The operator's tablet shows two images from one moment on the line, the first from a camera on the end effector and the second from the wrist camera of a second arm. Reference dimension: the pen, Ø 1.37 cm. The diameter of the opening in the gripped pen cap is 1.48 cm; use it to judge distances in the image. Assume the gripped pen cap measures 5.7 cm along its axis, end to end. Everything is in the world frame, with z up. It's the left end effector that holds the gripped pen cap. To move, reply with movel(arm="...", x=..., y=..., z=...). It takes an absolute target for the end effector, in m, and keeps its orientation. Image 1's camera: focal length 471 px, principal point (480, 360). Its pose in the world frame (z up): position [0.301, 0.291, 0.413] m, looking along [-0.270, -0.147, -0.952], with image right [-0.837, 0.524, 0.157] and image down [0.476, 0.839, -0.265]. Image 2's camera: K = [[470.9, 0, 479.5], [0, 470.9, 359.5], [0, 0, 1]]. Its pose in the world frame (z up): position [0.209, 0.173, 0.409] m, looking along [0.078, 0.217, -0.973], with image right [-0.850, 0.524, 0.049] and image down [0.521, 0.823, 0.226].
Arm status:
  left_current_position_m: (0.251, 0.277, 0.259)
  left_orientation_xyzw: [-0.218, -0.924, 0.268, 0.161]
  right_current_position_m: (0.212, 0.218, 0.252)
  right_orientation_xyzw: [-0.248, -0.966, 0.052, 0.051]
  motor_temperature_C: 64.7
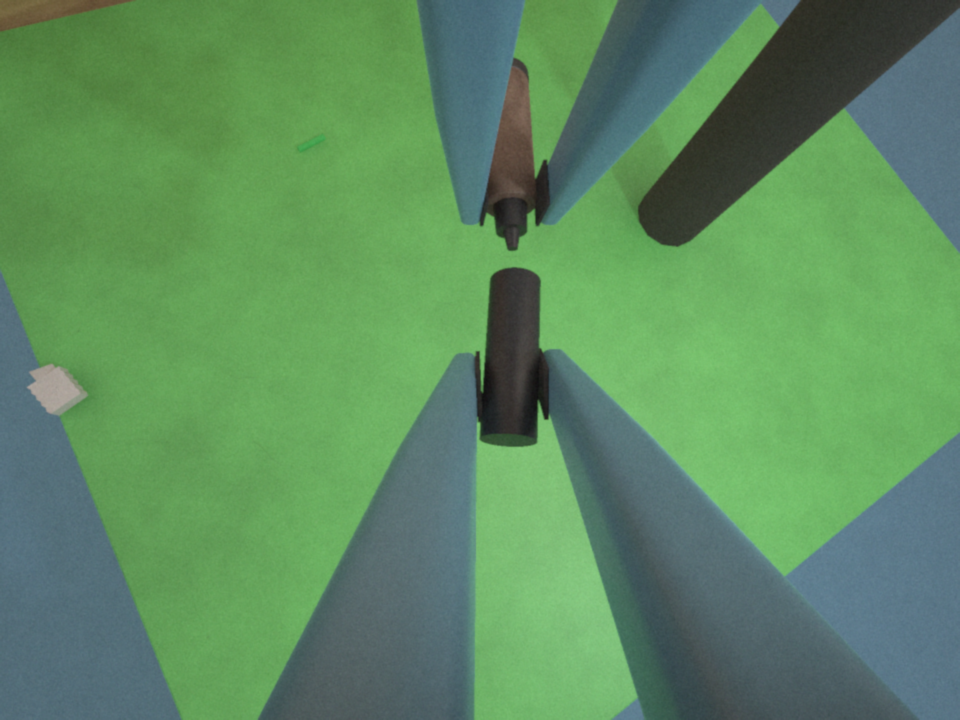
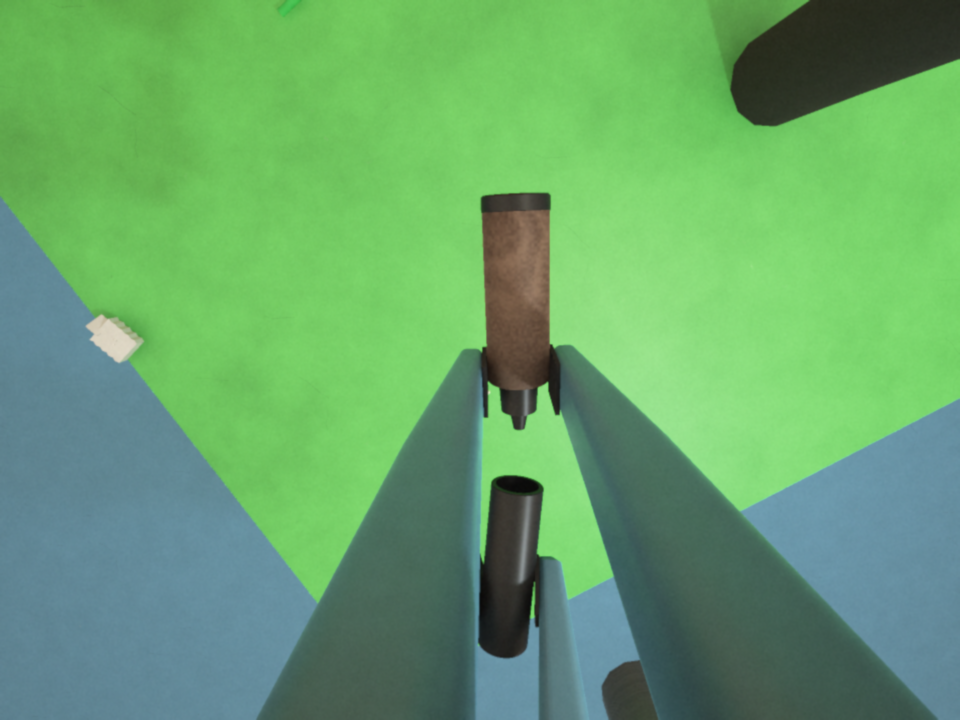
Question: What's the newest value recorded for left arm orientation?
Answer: [-0.218, -0.924, 0.268, 0.161]

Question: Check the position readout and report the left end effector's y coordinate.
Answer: 0.277

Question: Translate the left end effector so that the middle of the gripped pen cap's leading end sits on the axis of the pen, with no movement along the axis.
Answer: movel(arm="left", x=0.249, y=0.278, z=0.250)
